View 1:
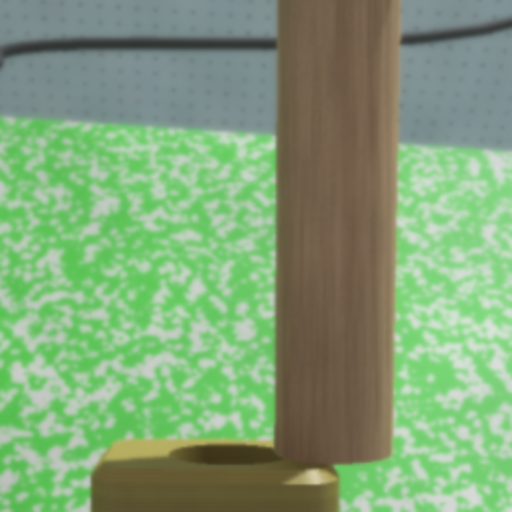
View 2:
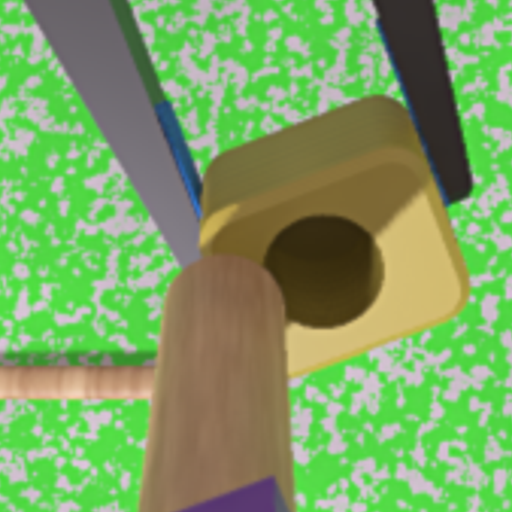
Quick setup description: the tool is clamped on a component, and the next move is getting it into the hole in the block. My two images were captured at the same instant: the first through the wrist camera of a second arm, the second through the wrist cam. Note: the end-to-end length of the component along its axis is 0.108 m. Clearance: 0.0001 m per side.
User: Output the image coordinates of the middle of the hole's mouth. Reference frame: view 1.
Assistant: [228, 453]

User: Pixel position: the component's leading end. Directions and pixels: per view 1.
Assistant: [333, 451]

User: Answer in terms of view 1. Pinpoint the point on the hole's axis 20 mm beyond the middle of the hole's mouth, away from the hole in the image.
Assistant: [229, 329]

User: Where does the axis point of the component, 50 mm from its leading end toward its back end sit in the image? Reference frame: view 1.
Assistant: [337, 136]

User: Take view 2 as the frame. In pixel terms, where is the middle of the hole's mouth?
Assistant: [323, 272]

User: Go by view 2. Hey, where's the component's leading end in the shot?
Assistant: [223, 312]

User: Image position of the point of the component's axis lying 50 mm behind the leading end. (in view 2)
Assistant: [219, 451]

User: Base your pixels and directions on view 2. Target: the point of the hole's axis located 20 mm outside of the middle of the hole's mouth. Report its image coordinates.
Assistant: [329, 323]

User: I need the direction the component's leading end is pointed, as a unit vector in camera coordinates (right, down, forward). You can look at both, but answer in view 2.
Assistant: [-0.04, -0.29, 0.96]

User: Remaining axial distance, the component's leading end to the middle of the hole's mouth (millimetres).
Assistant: 0.4 mm

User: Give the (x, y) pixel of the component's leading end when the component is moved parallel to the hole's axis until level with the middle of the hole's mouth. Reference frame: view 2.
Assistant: [223, 310]

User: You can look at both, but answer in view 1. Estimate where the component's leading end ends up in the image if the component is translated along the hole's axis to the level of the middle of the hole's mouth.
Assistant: [333, 454]

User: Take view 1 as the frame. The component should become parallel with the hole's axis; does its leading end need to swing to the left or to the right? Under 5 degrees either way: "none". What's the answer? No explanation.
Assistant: none

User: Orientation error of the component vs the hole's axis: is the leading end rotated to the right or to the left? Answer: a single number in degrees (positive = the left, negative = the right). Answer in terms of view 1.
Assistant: 0

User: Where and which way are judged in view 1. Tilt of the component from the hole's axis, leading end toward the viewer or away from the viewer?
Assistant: Away

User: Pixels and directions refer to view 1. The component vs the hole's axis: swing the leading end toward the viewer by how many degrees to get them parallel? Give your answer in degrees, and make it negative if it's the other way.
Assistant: 2
